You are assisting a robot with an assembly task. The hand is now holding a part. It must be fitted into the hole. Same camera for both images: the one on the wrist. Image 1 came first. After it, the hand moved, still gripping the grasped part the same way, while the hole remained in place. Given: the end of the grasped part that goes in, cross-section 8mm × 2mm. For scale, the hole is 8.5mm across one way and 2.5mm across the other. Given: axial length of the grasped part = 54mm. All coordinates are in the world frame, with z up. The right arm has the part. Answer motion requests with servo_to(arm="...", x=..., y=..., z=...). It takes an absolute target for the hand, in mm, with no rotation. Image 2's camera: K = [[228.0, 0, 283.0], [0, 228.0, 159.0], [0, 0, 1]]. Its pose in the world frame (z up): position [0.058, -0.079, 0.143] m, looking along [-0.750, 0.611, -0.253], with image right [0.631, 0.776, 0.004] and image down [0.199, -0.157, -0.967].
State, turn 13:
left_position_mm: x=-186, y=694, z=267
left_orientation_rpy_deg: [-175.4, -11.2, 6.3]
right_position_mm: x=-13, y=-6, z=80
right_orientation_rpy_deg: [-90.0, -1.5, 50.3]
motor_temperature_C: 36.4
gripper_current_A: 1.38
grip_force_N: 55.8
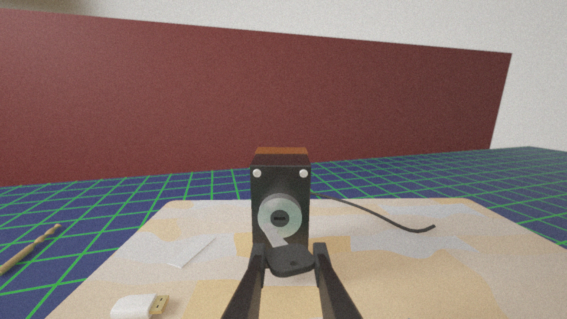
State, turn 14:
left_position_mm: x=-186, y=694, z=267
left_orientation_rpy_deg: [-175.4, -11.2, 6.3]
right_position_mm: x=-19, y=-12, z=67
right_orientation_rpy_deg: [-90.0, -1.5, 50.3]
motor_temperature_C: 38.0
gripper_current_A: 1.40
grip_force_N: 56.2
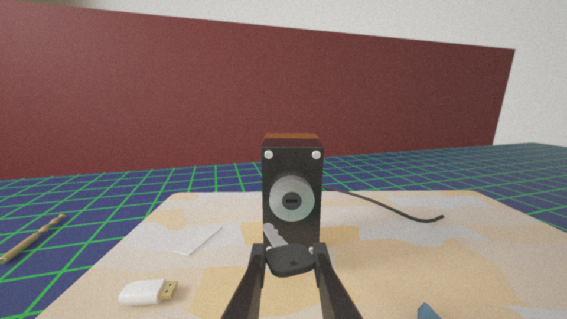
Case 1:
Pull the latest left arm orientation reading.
[-175.4, -11.2, 6.3]
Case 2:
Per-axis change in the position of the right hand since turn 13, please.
x=-6, y=-6, z=-13
